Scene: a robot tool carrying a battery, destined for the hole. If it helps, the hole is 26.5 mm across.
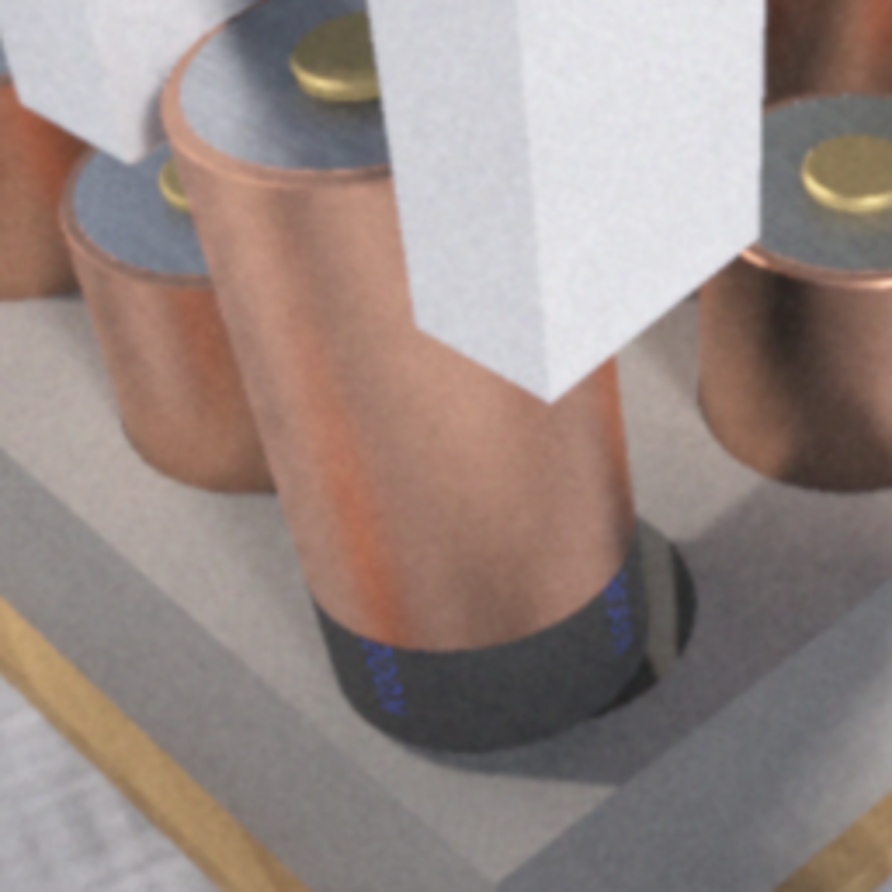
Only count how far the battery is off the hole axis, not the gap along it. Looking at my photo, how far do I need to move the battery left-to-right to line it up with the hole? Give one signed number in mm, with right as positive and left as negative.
+4.1 mm

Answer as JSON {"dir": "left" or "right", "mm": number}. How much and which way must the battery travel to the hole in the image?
{"dir": "right", "mm": 4.1}

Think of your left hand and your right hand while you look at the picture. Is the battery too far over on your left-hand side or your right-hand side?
It's too far over on the left-hand side.

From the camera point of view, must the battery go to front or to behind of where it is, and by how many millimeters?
To behind, 4.1 mm

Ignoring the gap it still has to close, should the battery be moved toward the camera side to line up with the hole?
No

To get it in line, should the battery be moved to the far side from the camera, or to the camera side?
To the far side from the camera, 4.1 mm.

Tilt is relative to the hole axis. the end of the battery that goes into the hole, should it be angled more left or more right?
left

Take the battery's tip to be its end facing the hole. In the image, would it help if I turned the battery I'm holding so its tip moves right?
No

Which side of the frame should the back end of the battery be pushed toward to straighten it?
Right

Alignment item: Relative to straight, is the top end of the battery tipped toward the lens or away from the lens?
The top end is tipped 3.9° away from the lens.
